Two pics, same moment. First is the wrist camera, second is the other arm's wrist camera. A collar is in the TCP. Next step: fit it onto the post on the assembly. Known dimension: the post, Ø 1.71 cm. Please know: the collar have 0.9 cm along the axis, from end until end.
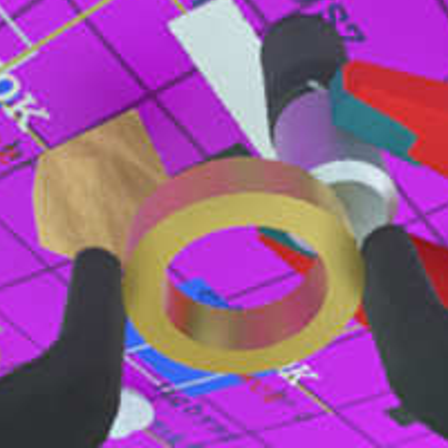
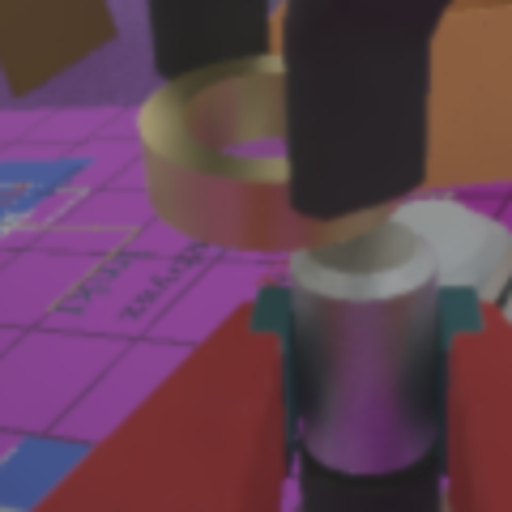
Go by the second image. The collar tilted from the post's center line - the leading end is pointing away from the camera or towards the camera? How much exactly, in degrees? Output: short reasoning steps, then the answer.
If it were straight, the collar would be seen about 63° from end-on
It's seen about 59° from end-on
Its rear end leans 63 - 59 = 4° towards the camera, so its leading end points away from the camera
Answer: Away, 4°

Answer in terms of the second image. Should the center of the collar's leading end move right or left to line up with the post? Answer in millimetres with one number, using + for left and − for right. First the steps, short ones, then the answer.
Leading end at (279, 180), post at (363, 244)
Gap along the axis ≈ 2.6 mm
Pushed straight on, it lands at (281, 199)
Its miss has a component of 79.4 px left
Scale that way ≈ 8.41 px/mm
Offset = 79.4 / 8.41 = 9.4 mm
Answer: -9.4

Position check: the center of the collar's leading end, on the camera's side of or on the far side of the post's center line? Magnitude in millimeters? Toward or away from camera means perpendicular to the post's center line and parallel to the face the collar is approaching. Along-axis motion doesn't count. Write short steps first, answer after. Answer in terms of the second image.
The second image: leading end at (279, 180), post at (363, 244)
The first image: leading end at (239, 251), post at (343, 218)
Let g be the gap along the axis, d the offset away from the second image's camera, and s the offset to the right in the second image
s ≈ -9.4 mm
In the second image it looks 8.1 mm out along the axis: 0.86 g + 0.51 d + 0.02 s = 8.1
In the first image it looks 1.3 mm out along the axis: 0.57 g - 0.52 d - 0.64 s = 1.3
Solving: g = 2.6 mm, d = 11.9 mm
Answer: Far side, 11.9 mm
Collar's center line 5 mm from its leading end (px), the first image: (242, 272)
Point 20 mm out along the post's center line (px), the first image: (363, 305)
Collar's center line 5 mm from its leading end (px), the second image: (278, 144)
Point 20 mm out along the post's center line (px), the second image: (358, 81)
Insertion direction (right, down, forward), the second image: [0.02, 0.87, 0.49]
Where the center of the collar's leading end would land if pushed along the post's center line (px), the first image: (239, 241)

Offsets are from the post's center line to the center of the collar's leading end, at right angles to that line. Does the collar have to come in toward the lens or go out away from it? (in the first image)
in
